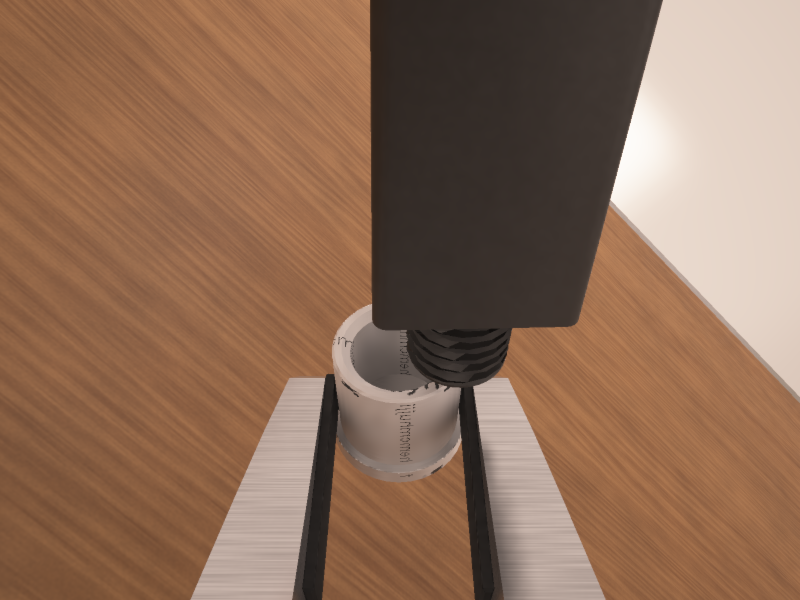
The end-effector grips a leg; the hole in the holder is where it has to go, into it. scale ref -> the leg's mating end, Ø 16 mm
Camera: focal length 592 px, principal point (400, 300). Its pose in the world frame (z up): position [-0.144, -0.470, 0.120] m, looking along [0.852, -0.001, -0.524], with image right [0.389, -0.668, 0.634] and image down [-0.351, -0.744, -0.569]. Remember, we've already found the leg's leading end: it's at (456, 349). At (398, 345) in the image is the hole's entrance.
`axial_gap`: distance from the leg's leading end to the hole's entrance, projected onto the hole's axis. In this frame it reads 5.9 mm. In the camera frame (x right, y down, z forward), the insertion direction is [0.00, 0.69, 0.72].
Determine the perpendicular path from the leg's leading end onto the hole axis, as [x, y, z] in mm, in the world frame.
[1.1, 9.0, -5.5]
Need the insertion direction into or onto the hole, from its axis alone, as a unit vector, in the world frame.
[0.37, -0.52, -0.77]
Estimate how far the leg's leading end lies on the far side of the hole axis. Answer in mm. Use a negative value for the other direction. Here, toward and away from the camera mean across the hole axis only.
-4.9
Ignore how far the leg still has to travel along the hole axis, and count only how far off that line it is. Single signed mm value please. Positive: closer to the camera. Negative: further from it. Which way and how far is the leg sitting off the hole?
4.9
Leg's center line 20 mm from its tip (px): (466, 253)
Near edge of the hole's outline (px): (394, 385)
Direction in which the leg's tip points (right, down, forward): [0.00, 0.69, 0.72]
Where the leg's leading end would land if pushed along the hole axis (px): (454, 371)
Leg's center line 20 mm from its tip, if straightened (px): (466, 253)
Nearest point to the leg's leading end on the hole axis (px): (398, 322)
